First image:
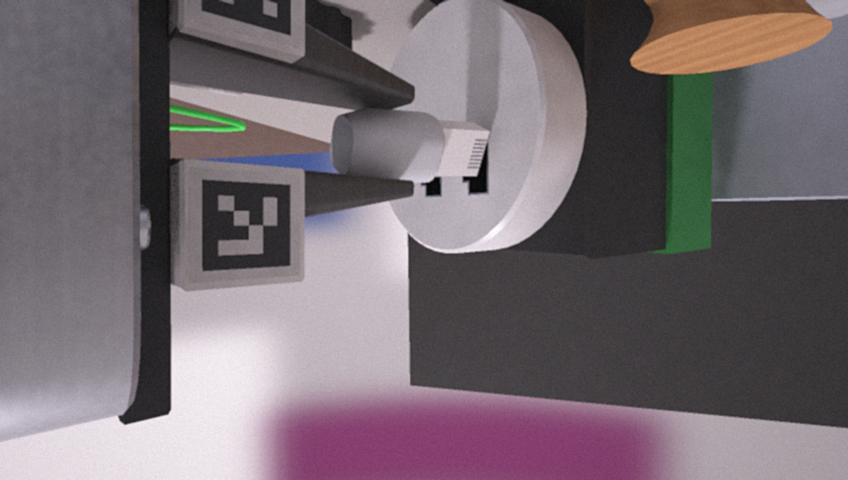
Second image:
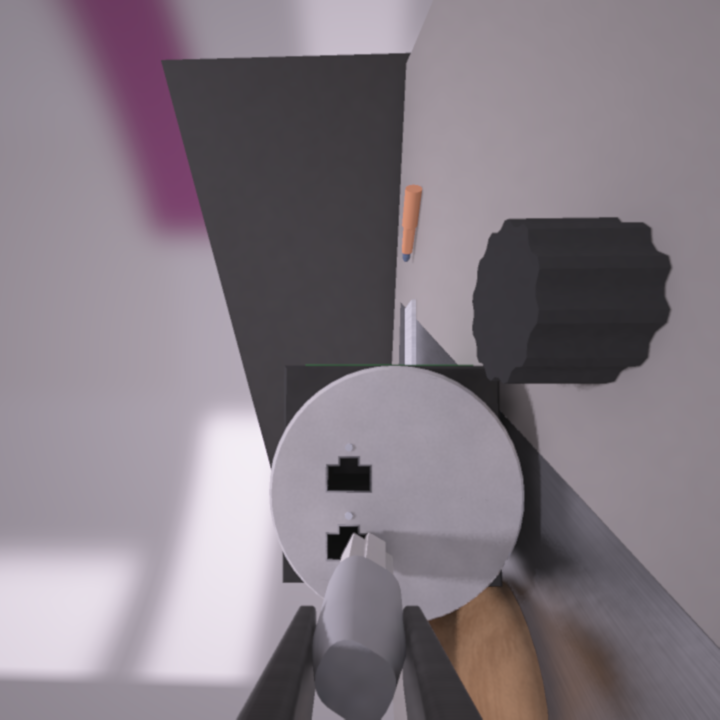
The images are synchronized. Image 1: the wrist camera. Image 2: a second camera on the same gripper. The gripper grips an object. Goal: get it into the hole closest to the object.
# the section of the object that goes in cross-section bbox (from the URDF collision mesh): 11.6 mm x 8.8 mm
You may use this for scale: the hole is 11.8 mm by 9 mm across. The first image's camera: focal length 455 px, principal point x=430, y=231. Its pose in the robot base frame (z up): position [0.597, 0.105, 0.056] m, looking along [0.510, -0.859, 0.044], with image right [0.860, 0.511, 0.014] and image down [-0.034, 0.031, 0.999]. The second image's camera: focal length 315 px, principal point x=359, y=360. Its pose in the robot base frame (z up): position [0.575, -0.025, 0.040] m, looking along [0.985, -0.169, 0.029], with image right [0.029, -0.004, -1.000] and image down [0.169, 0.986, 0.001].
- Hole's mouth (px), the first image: x=477, y=170
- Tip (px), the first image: x=475, y=149
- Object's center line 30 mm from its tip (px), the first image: x=369, y=145
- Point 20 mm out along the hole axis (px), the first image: x=415, y=166
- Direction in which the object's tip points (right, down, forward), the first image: [0.82, -0.08, 0.57]
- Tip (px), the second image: x=367, y=555
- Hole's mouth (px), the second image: x=348, y=547
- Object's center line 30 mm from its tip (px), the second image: x=358, y=647
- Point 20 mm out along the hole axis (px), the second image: x=342, y=600
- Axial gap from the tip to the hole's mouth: 1.8 mm
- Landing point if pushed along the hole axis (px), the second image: x=367, y=551
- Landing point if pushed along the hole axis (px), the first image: x=480, y=149
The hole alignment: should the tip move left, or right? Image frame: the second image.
Left
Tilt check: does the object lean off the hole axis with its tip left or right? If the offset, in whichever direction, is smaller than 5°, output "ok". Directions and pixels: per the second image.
ok
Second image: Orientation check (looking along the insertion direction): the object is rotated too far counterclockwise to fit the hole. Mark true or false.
False
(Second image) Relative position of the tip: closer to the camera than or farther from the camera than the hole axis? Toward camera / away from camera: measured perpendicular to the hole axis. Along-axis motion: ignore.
Farther
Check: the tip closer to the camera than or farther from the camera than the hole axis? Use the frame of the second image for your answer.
Farther
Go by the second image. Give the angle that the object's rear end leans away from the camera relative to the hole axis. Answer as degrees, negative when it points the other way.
-3
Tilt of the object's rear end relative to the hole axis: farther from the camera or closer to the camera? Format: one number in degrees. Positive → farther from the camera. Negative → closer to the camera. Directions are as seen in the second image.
-3
